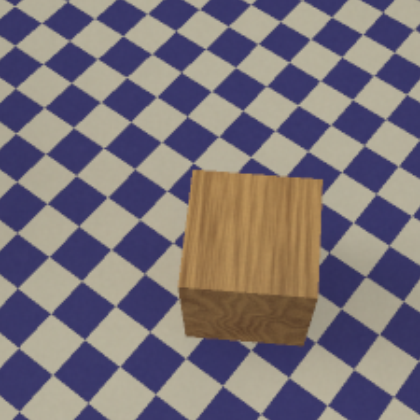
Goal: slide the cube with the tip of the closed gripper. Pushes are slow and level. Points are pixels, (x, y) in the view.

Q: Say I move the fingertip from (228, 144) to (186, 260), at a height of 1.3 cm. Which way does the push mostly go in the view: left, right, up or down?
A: down

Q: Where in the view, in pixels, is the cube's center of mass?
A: (250, 262)

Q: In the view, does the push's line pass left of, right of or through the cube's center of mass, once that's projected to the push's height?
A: Left of it

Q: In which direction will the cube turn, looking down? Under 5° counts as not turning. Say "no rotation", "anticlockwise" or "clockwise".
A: anticlockwise
